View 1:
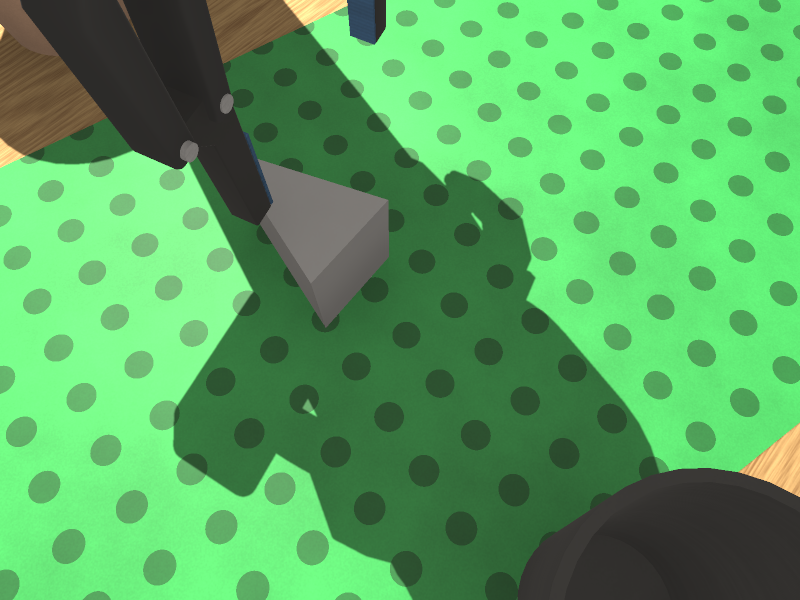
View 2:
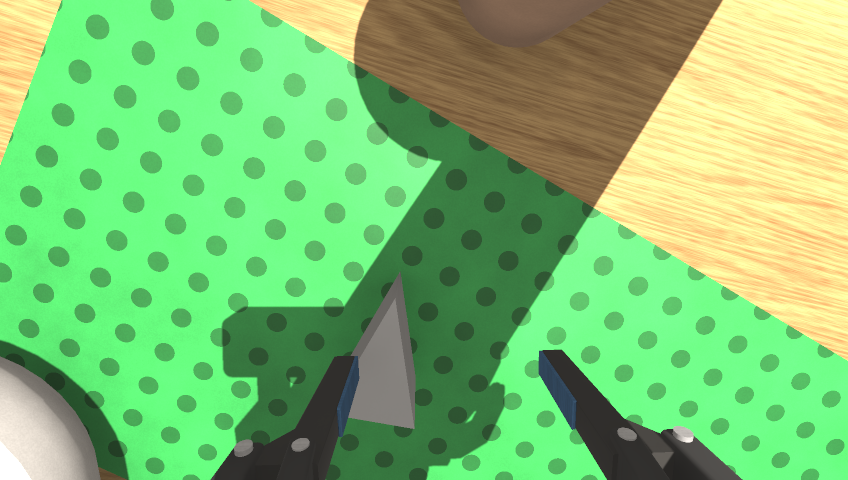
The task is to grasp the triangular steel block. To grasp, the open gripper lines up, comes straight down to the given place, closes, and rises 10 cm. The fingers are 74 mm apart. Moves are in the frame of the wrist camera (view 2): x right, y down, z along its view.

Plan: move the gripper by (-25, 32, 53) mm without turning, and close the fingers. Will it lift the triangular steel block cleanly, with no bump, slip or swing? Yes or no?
No

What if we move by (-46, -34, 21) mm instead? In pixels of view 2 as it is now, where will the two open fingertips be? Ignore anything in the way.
(267, 279) and (425, 274)

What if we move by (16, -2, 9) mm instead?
(398, 356) and (568, 351)

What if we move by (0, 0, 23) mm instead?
(367, 350) and (523, 346)

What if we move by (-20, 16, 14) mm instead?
(320, 393) and (485, 388)

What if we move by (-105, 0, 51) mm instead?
(182, 335) and (318, 331)

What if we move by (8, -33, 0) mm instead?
(377, 286) and (557, 281)
